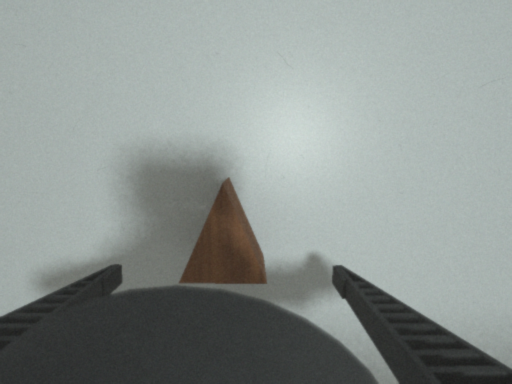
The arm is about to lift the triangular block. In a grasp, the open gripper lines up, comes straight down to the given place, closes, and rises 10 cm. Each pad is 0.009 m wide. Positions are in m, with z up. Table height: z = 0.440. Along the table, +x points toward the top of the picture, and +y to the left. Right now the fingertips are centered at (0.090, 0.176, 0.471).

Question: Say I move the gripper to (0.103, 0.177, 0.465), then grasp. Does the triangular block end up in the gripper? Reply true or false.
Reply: true

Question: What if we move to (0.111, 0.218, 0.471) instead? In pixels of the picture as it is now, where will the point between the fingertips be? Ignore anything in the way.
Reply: (133, 230)

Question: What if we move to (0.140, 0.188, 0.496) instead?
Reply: (184, 166)

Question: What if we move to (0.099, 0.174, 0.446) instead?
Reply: (235, 240)

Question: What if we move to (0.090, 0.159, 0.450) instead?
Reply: (262, 257)

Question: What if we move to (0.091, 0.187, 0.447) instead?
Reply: (210, 254)

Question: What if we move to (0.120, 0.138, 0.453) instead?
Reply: (304, 203)
